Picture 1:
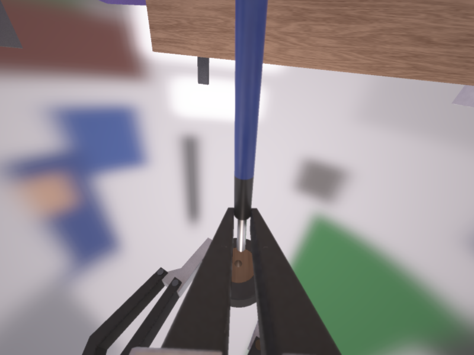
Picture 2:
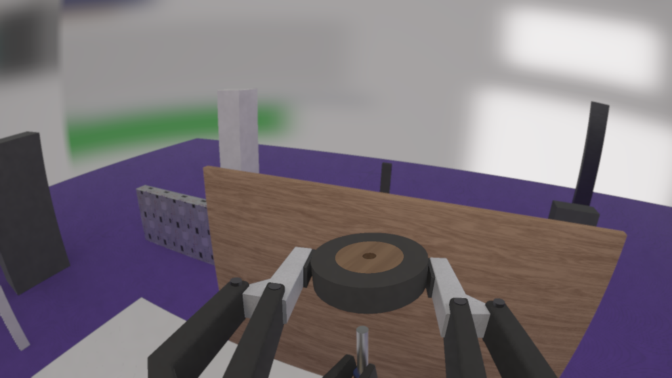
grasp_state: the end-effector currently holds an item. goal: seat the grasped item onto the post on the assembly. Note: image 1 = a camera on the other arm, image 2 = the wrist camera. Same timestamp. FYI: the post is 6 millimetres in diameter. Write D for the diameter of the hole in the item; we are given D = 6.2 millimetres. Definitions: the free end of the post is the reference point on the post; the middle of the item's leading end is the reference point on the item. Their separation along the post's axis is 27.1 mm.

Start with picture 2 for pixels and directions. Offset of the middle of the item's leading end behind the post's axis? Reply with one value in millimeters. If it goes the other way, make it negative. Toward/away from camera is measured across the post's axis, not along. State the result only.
3.2
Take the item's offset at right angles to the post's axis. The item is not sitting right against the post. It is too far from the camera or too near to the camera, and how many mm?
Too far from the camera, by 3.2 mm.
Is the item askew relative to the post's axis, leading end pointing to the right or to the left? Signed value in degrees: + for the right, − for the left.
1
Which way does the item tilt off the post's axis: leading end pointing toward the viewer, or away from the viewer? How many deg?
1° toward
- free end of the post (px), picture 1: [240, 247]
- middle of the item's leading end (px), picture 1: [238, 263]
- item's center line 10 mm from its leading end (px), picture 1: [238, 270]
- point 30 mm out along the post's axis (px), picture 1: [239, 271]
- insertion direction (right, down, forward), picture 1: [0.00, -0.84, -0.54]
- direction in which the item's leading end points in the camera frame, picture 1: [-0.02, -0.84, -0.55]
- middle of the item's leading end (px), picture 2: [369, 280]
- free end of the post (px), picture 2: [362, 329]
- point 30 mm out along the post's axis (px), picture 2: [361, 279]
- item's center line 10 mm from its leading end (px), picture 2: [369, 262]
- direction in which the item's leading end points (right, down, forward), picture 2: [0.06, 0.96, 0.27]
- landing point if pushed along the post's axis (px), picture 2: [369, 325]
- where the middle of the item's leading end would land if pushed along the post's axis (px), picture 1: [238, 242]
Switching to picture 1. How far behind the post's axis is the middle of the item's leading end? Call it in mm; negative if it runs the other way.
4.6
